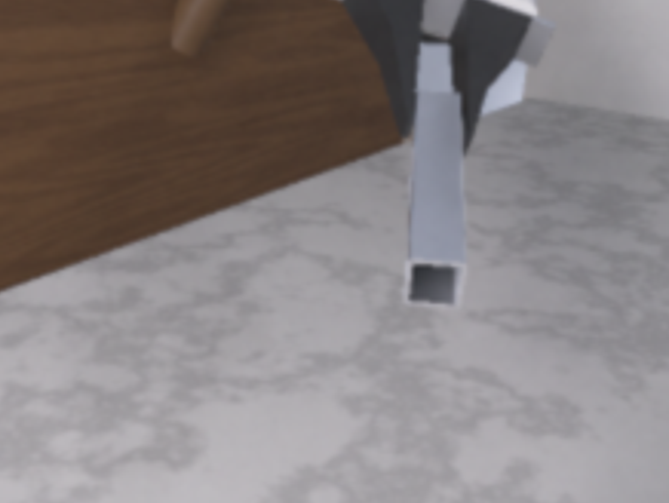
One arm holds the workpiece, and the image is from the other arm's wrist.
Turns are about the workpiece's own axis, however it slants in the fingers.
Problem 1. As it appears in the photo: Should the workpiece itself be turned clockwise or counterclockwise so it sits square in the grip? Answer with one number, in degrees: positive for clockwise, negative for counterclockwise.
15
